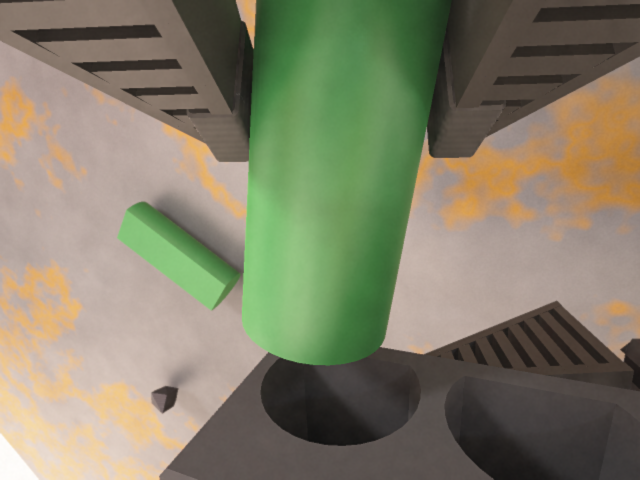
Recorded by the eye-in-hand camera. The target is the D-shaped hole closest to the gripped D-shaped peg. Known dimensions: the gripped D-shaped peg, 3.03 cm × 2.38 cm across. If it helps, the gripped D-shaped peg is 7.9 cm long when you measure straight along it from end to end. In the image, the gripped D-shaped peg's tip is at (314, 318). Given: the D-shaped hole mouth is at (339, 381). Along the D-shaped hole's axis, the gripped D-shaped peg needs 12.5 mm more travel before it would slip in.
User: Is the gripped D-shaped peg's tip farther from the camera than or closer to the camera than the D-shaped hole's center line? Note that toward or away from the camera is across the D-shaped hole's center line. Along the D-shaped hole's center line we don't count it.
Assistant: farther
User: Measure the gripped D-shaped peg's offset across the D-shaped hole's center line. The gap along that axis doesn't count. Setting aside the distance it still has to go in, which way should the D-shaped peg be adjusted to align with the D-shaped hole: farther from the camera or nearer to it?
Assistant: Nearer
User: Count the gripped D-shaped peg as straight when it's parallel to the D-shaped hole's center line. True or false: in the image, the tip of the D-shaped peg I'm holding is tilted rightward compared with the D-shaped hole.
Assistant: False
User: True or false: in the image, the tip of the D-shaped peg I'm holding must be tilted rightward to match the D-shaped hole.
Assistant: True
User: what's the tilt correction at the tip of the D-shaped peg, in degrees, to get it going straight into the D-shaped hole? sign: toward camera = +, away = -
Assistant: +3°
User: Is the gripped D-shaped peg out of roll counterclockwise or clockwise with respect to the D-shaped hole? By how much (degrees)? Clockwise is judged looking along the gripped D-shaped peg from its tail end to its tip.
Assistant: 1° counterclockwise
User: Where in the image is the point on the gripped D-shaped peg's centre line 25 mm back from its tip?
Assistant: (328, 203)
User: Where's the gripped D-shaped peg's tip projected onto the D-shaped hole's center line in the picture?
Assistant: (338, 328)
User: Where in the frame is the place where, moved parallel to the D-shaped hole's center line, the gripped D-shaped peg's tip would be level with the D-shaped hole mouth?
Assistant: (317, 368)
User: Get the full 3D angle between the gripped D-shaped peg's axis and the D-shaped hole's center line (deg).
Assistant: 9
